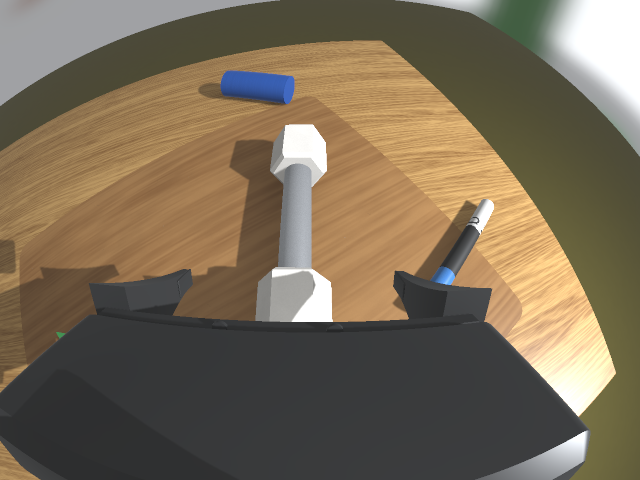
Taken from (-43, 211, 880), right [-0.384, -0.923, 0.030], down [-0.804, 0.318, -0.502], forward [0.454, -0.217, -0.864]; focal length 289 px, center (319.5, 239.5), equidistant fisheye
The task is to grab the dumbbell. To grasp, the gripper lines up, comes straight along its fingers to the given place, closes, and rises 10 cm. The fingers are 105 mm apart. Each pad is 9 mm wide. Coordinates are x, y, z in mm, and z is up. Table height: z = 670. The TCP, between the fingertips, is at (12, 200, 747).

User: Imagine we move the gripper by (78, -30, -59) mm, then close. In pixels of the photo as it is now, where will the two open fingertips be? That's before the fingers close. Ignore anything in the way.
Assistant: (235, 211) and (361, 212)

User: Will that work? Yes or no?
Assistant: Yes
